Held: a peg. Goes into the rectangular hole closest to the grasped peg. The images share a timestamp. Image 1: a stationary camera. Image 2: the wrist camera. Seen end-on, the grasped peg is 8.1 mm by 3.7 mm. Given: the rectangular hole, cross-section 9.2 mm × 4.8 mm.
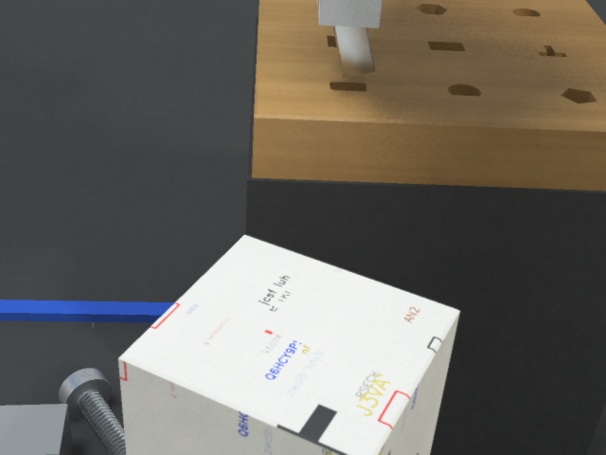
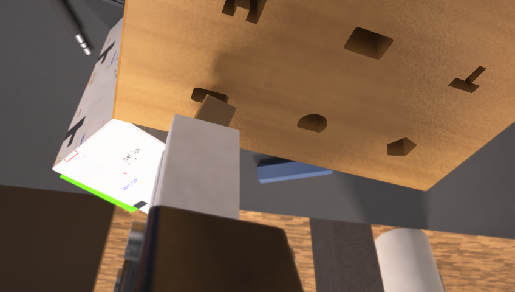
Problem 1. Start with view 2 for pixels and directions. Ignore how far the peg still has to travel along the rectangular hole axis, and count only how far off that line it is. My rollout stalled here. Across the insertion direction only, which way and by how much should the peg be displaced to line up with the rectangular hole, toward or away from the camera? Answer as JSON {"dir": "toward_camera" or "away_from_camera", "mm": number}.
{"dir": "away_from_camera", "mm": 1.0}
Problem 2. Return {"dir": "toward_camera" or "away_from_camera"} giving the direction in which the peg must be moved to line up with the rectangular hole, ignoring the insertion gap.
{"dir": "away_from_camera"}
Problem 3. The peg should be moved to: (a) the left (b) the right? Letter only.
a
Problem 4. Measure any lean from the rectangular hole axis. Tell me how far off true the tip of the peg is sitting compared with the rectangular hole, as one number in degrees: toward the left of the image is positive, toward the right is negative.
-15°
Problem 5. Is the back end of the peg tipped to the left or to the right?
left
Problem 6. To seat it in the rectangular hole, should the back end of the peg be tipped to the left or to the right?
right
